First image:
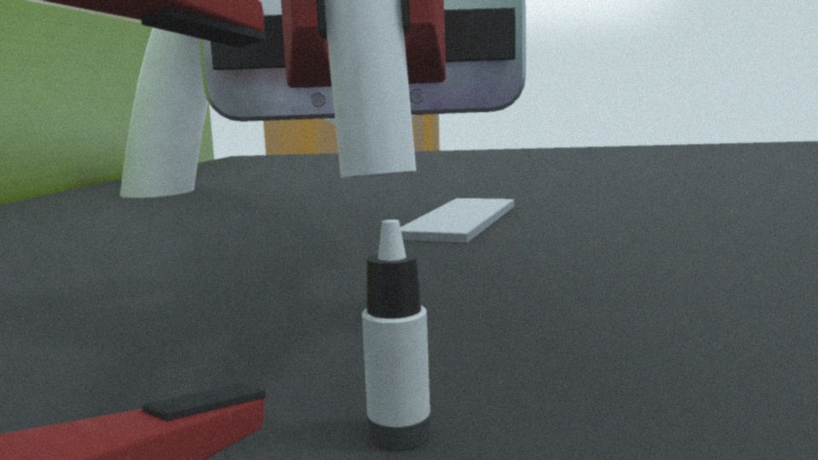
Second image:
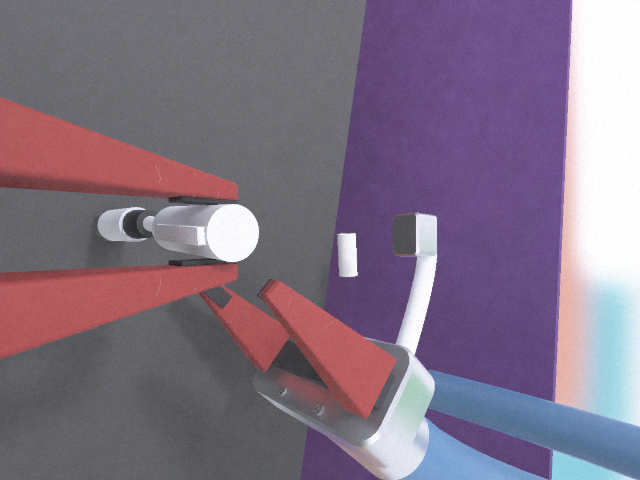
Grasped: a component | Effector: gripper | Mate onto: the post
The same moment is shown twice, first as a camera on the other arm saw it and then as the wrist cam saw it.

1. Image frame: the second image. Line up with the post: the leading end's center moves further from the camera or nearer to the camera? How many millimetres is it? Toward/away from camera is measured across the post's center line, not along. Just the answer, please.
0 mm
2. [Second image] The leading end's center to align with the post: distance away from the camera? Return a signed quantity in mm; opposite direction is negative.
0
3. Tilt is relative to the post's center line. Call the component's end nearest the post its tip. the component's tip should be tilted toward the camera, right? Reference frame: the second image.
yes
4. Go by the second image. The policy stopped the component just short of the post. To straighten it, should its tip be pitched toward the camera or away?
Its tip should be pitched toward the camera.
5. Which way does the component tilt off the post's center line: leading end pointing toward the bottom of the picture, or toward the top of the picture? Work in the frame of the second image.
up
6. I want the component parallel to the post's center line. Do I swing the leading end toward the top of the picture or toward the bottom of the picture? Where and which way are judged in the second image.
down
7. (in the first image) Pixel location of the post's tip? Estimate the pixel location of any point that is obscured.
(390, 221)
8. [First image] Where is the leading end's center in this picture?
(378, 175)
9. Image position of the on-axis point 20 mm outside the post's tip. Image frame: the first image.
(386, 138)
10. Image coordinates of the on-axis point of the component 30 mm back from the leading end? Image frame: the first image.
(366, 48)
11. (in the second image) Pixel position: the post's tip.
(160, 223)
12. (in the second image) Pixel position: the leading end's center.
(174, 228)
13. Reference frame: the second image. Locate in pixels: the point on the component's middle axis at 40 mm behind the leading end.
(219, 232)
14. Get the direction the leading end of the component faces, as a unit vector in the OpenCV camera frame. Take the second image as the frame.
[-0.67, -0.05, 0.74]
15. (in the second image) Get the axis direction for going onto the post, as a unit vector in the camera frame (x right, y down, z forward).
[-0.75, -0.01, 0.66]
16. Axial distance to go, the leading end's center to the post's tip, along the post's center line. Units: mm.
11 mm
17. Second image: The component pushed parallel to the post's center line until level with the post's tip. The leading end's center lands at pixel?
(161, 228)
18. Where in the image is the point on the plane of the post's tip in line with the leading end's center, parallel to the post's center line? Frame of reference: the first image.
(380, 221)
